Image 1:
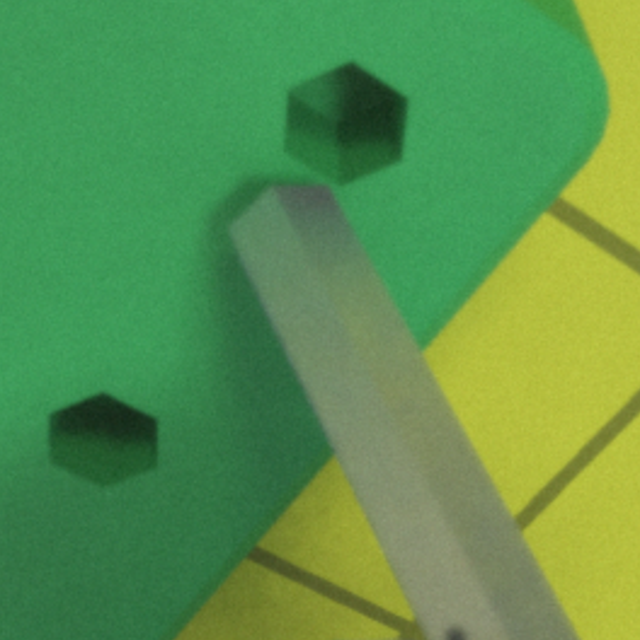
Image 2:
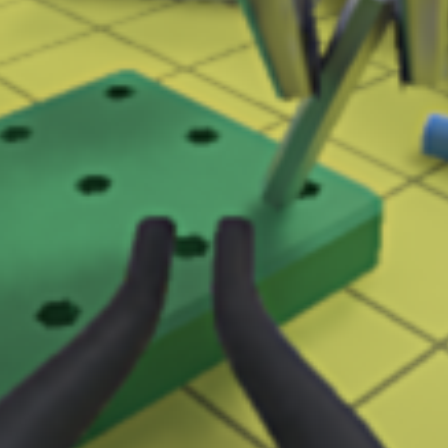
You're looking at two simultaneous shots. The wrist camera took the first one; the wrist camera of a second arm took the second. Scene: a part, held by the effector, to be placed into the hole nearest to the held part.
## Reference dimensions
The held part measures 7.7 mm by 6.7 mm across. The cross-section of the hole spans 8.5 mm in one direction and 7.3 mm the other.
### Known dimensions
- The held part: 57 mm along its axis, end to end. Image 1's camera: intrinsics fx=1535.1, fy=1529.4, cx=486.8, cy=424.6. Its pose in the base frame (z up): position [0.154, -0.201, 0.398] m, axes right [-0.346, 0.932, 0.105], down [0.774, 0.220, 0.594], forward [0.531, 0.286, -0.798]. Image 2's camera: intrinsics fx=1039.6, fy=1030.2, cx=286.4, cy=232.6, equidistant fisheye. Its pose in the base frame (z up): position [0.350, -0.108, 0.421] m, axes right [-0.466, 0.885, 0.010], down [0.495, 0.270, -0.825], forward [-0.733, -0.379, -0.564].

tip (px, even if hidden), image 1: [282, 221]
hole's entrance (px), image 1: [345, 125]
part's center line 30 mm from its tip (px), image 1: [484, 609]
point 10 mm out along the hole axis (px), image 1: [351, 203]
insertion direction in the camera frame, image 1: [-0.10, -0.59, 0.80]
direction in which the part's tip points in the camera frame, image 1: [-0.42, -0.75, 0.52]
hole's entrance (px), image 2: [301, 188]
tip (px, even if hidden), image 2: [276, 195]
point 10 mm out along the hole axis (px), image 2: [302, 145]
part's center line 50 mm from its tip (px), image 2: [367, 15]
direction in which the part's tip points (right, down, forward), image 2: [-0.30, 0.55, 0.78]
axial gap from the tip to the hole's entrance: 0.0015 m
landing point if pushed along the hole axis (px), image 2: [276, 202]
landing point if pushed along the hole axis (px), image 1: [282, 209]

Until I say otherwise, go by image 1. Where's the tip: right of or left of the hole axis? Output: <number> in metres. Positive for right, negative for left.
-0.0040

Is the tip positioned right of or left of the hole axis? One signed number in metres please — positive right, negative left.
-0.0040

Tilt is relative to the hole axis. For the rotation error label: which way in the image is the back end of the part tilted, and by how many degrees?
Right, 20°

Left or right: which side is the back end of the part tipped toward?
Right

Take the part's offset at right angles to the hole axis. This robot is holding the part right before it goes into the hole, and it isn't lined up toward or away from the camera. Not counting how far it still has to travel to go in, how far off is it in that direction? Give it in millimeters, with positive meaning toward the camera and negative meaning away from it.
-5.8 mm

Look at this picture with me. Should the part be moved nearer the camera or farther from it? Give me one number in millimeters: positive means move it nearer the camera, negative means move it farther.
+5.8 mm

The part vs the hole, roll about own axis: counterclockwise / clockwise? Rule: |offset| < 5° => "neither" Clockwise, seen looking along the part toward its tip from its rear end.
counterclockwise

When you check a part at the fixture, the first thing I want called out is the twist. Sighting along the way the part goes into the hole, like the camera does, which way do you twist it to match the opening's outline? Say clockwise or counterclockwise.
clockwise

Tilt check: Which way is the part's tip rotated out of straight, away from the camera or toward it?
The tip is rotated 17° toward the camera.

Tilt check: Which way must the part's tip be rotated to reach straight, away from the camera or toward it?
The tip must be rotated 17° away from the camera.

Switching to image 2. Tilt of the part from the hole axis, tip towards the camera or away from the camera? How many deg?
away, 20°

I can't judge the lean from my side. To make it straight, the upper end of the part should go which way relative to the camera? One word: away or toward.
away
